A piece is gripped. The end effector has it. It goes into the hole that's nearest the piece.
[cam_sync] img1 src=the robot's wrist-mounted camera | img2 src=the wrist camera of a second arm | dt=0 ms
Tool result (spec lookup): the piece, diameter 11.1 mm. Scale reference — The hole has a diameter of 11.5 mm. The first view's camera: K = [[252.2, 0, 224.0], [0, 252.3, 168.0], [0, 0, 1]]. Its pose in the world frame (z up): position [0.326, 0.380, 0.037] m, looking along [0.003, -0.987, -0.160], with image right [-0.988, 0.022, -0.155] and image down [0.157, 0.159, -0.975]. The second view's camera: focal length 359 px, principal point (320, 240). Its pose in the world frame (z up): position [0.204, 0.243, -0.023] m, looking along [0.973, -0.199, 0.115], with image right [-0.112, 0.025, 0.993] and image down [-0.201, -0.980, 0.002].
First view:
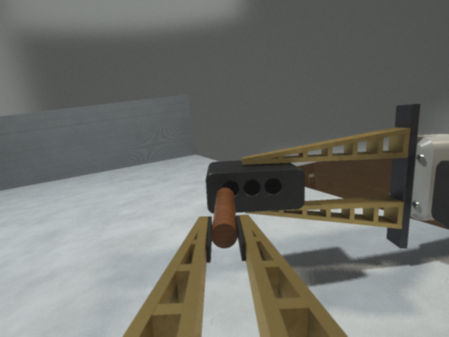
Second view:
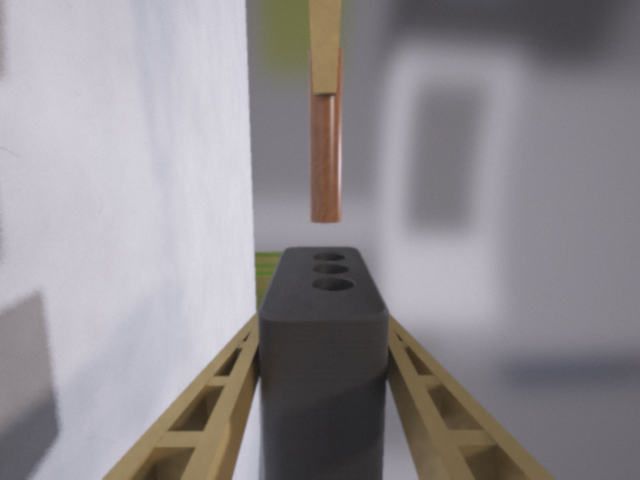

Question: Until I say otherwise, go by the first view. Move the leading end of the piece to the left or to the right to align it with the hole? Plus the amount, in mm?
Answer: 4 mm right
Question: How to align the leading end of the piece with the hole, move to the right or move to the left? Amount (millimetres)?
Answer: 4 mm right
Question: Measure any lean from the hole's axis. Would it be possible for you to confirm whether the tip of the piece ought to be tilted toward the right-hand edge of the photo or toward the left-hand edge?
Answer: It ought to be tilted toward the left-hand edge.
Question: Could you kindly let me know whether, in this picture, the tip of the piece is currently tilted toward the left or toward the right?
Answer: The tip is tilted toward the right.
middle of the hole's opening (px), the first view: (230, 189)
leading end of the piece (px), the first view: (225, 196)
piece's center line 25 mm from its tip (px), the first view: (224, 209)
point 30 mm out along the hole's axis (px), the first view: (233, 203)
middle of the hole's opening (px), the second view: (329, 256)
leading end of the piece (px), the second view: (325, 221)
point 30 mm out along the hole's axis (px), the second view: (329, 169)
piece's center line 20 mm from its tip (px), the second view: (325, 163)
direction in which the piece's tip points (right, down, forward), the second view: [0.00, 0.99, 0.17]
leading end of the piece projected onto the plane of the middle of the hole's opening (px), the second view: (325, 253)
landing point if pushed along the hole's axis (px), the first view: (224, 191)
